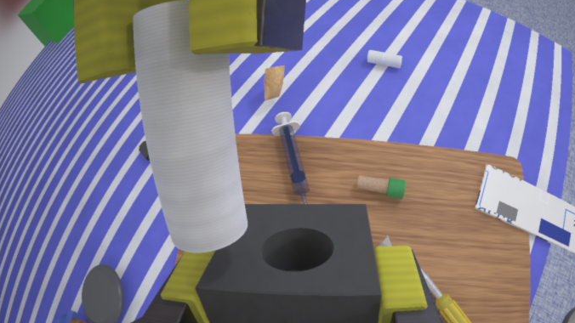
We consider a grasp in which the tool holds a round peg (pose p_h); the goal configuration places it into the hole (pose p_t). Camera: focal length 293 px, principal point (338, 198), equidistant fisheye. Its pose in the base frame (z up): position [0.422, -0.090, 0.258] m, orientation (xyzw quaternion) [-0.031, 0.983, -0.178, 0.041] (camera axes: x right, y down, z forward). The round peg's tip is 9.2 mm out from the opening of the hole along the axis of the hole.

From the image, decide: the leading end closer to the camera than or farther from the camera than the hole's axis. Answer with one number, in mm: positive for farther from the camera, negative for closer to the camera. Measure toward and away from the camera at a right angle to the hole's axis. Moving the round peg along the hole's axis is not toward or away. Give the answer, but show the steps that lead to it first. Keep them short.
Leading end at (209, 228), hole at (297, 247)
Gap along the axis ≈ 9.2 mm
Pushed straight in, it lands at (218, 264)
Its miss has a component of 3.6 px closer to the camera
Scale that way ≈ 2.73 px/mm
Offset = 3.6 / 2.73 = 1.3 mm
Final answer: -1.3

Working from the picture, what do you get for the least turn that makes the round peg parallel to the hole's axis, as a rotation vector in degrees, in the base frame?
[0, 0, 0]

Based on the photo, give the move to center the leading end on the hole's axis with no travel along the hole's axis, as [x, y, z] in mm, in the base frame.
[-15.5, -6.5, -6.0]

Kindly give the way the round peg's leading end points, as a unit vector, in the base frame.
[0.00, 0.68, -0.73]

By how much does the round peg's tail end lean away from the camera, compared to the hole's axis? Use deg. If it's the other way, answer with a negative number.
0

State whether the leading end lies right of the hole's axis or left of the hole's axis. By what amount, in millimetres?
17.8 mm left

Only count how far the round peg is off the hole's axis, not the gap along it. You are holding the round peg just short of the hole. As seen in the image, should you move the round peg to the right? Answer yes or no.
Yes

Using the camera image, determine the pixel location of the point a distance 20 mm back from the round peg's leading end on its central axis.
(189, 129)

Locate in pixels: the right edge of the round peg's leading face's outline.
(247, 222)

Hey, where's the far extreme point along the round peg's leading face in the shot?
(210, 210)

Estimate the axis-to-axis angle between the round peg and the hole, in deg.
0
